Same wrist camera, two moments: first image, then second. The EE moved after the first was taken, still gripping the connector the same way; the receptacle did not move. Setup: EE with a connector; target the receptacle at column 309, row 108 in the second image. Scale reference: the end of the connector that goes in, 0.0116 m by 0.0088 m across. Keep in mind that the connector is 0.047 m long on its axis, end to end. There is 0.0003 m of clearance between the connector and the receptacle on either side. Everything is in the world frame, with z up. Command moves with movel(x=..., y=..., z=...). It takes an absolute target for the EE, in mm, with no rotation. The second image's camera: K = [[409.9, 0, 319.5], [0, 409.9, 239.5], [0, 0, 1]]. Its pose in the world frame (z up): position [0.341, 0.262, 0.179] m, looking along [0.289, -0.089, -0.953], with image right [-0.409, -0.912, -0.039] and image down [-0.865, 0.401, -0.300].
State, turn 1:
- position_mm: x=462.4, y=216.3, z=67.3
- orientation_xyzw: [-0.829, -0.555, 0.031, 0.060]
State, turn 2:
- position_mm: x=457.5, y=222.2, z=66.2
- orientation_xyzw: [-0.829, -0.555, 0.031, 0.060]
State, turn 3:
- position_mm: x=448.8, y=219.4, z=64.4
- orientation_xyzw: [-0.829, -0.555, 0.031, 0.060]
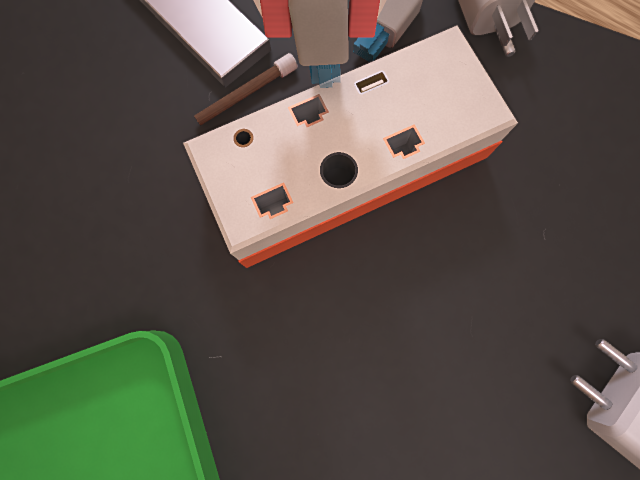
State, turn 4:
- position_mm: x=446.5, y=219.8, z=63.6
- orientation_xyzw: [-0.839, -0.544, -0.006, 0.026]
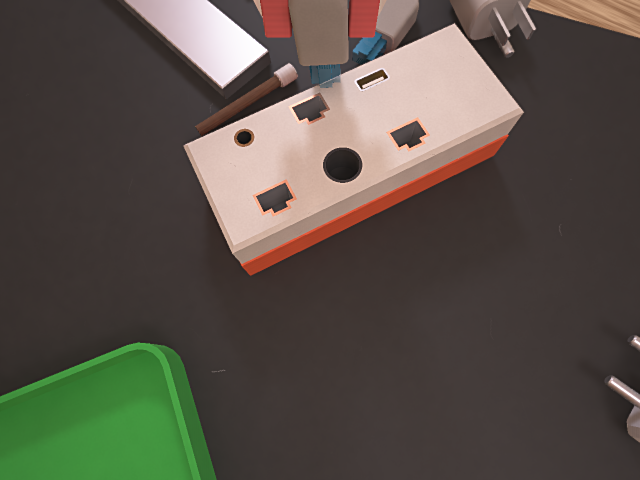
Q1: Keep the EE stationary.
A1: movel(x=446.5, y=219.8, z=63.6)

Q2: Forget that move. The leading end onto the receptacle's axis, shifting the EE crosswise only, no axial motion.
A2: movel(x=437.0, y=231.6, z=63.6)

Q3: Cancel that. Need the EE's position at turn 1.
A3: x=462.4, y=216.3, z=67.3
